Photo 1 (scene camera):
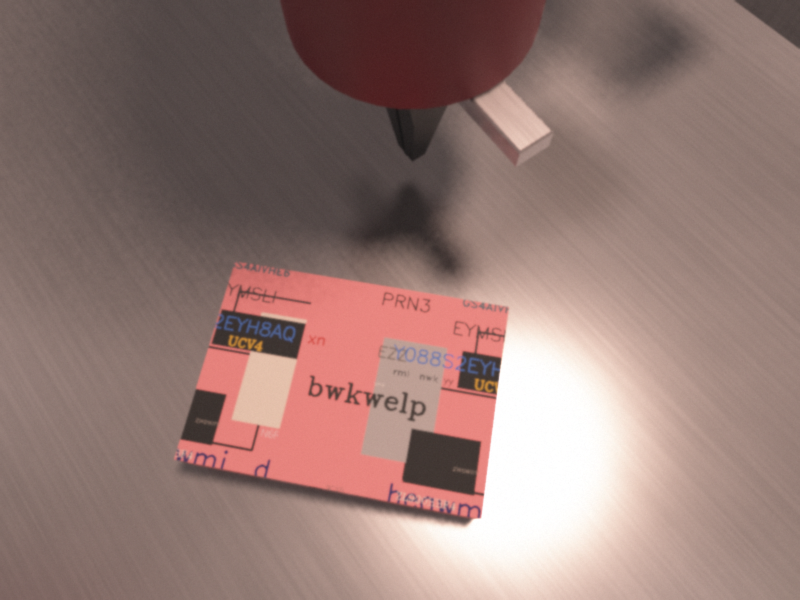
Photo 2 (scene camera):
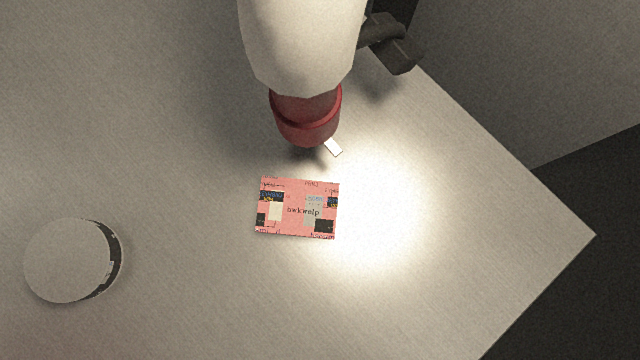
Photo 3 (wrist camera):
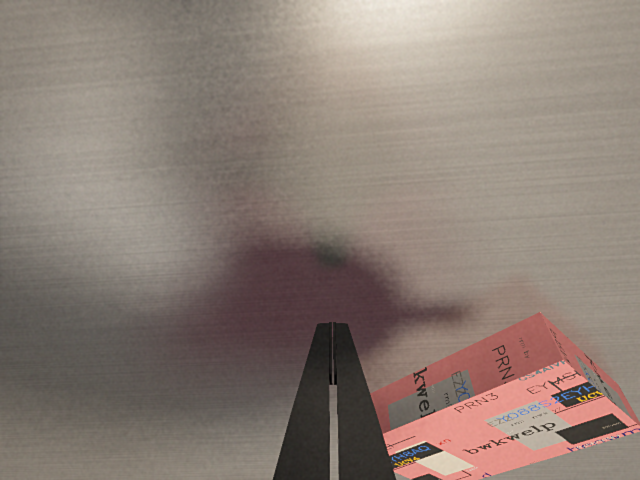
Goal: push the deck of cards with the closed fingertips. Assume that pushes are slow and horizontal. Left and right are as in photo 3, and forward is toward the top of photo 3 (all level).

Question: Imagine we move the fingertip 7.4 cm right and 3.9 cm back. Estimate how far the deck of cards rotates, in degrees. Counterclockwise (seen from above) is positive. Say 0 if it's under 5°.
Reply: -33
